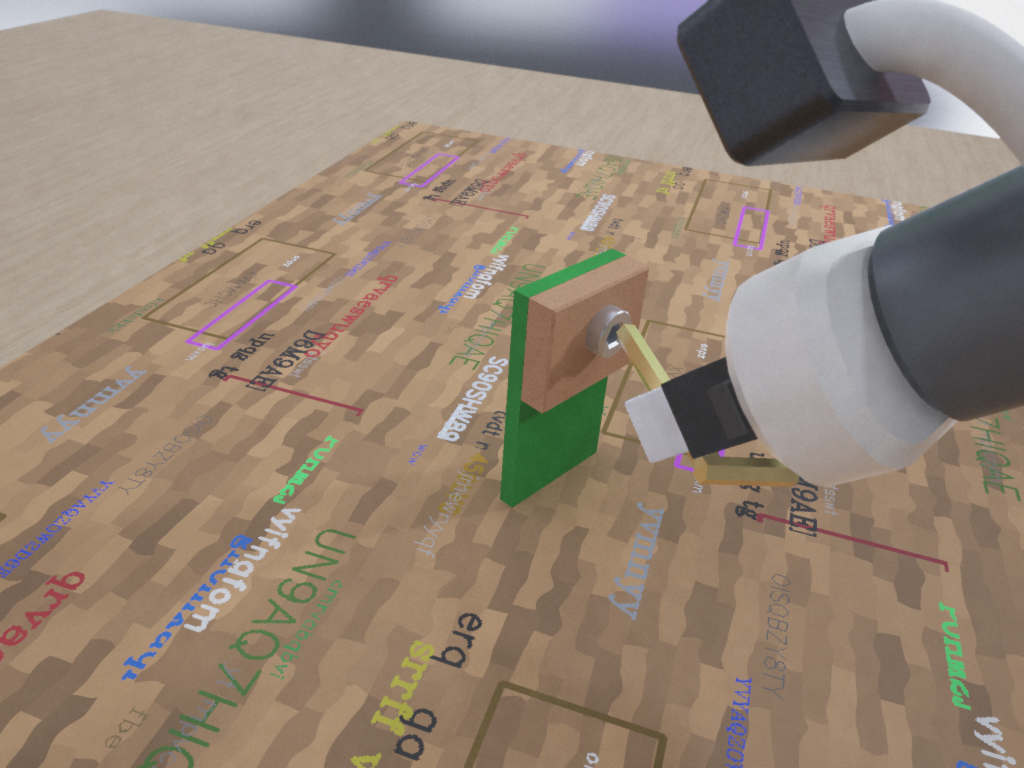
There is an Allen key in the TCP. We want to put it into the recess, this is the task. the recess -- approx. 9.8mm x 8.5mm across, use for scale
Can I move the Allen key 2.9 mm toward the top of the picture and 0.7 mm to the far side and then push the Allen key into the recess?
No. That move goes the wrong way. Swing the Allen key's back end 18 deg toward the top of the picture and 28 deg to the far side, pivoting on its tip. Twist it 9 deg counterclockwise, as seen from its back end. Move the Allen key 2.9 mm toward the bottom of the picture and 0.7 mm to the far side. Then slide it straight in.
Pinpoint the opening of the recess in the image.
[615, 335]
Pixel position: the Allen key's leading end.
[626, 332]
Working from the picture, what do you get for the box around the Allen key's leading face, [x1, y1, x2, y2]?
[617, 324, 634, 339]
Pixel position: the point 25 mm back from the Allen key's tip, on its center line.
[647, 366]
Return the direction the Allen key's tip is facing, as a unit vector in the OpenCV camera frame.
[-0.21, -0.57, 0.80]
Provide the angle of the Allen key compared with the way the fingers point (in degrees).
59 deg
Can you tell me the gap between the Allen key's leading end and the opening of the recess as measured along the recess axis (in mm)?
3.9 mm
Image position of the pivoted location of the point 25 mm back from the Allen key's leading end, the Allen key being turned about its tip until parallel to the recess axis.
[677, 358]
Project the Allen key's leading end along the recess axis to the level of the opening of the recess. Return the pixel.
[618, 328]
